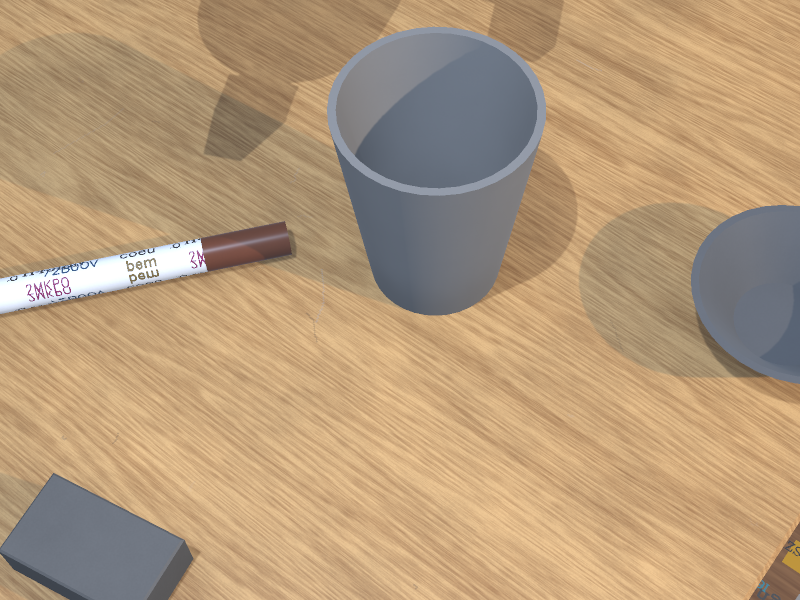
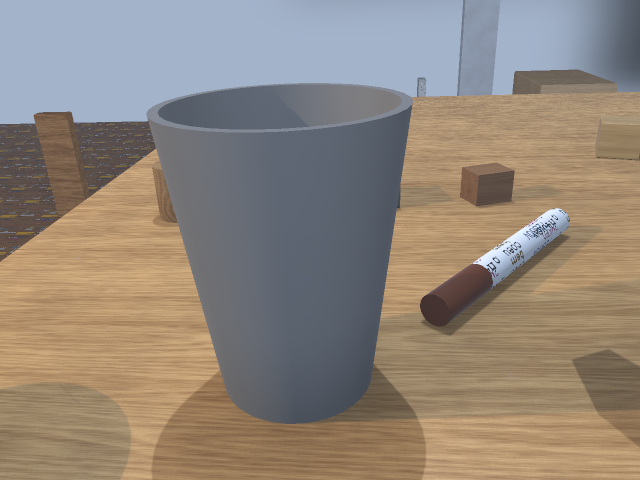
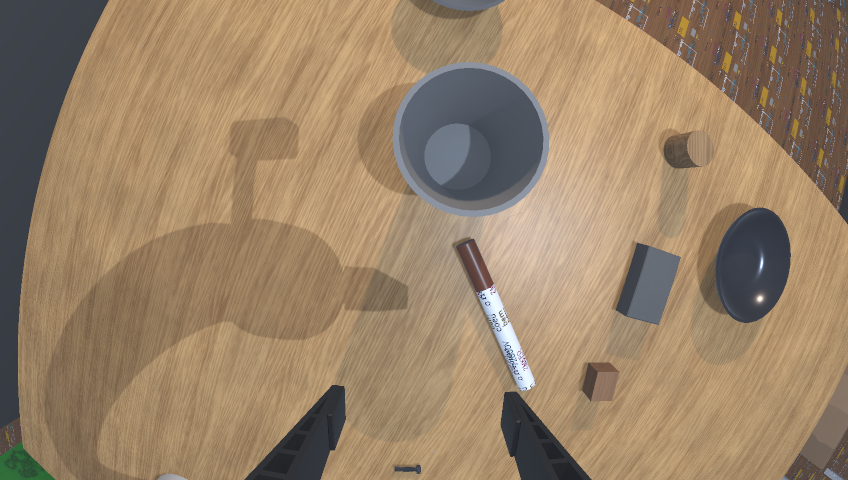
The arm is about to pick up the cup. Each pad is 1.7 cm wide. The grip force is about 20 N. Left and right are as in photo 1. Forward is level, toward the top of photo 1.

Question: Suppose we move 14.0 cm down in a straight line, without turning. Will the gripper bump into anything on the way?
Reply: No.
